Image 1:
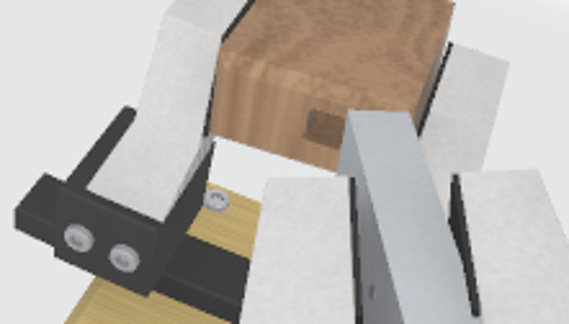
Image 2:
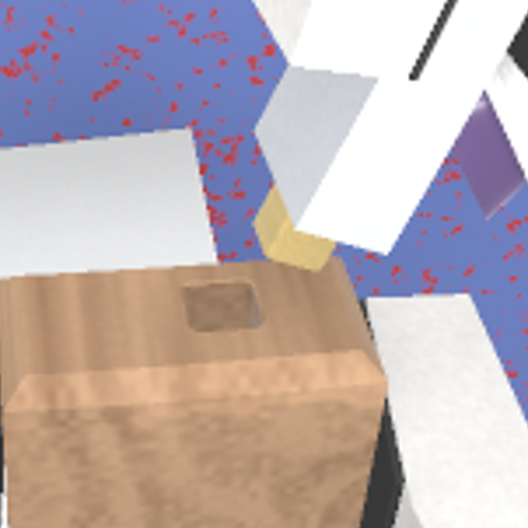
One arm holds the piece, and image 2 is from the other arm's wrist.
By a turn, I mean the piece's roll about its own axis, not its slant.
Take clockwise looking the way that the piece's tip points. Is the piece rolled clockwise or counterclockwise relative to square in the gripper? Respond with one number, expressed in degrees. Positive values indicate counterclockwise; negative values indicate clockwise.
-9

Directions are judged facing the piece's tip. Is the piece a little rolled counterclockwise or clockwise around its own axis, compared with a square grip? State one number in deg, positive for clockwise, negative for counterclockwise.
-9
